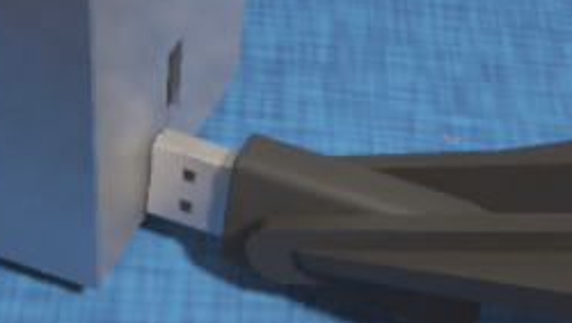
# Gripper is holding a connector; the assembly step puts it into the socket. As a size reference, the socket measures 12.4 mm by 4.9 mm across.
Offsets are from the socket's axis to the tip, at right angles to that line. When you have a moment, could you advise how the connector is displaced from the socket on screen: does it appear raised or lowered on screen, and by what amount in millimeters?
Lowered, 12 mm
